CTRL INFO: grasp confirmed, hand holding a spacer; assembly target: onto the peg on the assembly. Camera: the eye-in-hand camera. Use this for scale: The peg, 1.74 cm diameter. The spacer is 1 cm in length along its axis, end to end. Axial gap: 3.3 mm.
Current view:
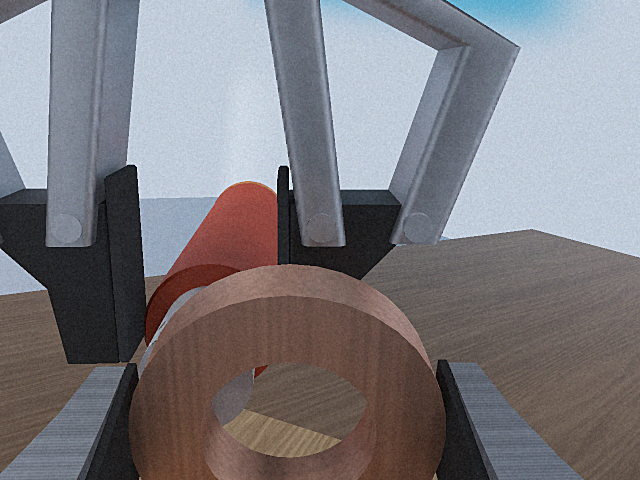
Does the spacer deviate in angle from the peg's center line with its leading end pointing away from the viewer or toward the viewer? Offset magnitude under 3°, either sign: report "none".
toward

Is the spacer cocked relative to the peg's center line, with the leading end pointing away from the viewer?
no
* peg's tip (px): [195, 380]
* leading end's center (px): [289, 393]
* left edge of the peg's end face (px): [137, 372]
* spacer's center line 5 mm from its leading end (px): [289, 415]
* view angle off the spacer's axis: 35°
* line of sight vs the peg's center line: 28°
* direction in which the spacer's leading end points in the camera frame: [-0.03, -0.35, 0.94]
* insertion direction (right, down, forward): [-0.05, -0.24, 0.97]
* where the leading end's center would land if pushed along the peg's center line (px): [289, 383]
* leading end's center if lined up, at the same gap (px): [192, 391]
